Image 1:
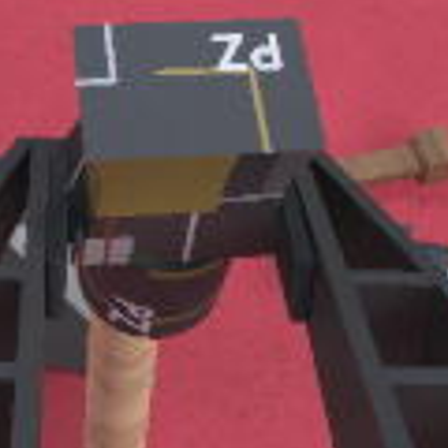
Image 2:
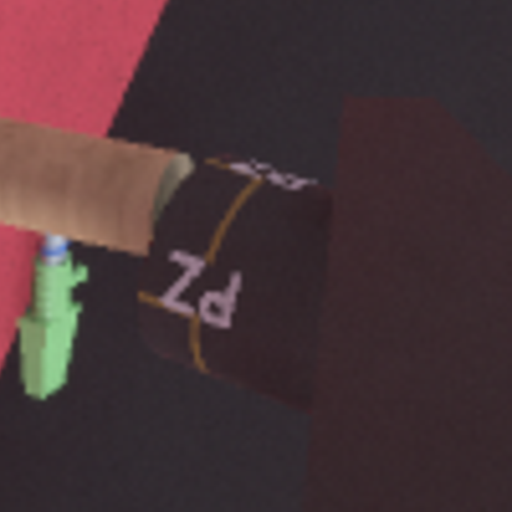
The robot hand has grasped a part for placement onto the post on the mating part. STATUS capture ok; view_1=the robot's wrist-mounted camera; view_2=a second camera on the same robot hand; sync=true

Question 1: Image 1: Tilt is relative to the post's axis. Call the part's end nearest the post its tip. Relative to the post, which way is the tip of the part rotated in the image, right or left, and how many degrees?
Left, 4 degrees
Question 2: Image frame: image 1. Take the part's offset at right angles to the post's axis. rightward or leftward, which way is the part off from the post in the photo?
rightward
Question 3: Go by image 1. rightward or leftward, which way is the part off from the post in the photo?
rightward
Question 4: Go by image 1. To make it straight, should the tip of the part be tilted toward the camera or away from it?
The tip should be tilted 8° toward the camera.
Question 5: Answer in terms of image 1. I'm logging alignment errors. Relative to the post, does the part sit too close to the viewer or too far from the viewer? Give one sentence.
It sits too close to the viewer.
